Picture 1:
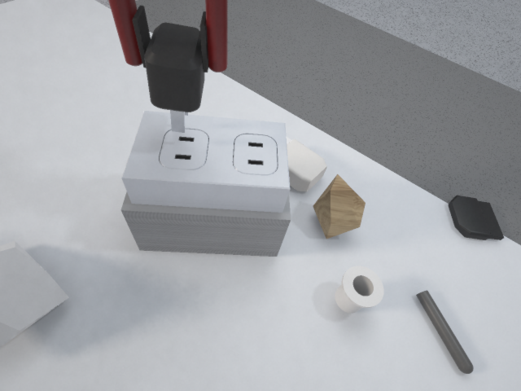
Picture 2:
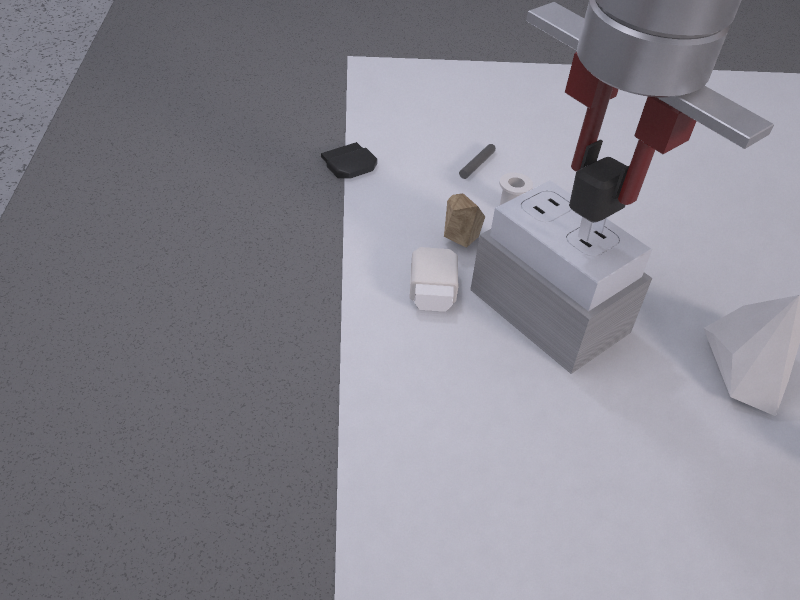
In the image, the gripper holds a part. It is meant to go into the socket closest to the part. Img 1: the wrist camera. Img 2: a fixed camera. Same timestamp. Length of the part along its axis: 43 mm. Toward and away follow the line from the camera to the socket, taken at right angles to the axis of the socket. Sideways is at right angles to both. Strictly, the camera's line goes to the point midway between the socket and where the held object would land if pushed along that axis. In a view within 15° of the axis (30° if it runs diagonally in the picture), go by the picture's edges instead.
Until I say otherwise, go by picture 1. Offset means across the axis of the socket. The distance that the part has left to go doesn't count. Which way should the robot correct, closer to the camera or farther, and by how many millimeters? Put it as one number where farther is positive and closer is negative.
-9.0 mm
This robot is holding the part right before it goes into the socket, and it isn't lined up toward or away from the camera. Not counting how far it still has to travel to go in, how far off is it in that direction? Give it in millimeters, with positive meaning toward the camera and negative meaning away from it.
-9.0 mm
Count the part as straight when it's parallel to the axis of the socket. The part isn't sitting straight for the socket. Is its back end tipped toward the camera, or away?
Toward
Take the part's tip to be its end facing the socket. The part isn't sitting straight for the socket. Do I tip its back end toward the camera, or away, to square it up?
Away
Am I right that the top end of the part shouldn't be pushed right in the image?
Yes
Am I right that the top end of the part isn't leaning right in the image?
No
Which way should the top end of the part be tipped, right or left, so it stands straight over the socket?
It should be tipped left.
